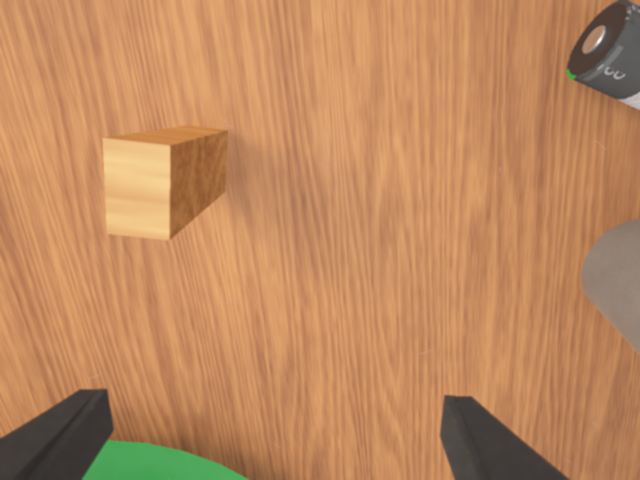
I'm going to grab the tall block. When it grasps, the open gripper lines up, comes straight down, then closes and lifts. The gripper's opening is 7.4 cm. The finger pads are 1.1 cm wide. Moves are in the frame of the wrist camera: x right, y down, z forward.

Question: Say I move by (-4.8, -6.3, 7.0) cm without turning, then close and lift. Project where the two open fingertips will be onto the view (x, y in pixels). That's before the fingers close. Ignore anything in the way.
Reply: (78, 175) and (267, 178)

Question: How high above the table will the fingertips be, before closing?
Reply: 5.1 cm

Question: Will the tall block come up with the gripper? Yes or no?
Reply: Yes

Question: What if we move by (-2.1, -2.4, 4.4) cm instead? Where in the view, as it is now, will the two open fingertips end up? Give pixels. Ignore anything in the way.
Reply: (114, 281) and (340, 285)

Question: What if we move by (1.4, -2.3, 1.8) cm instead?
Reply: (198, 296) and (475, 300)
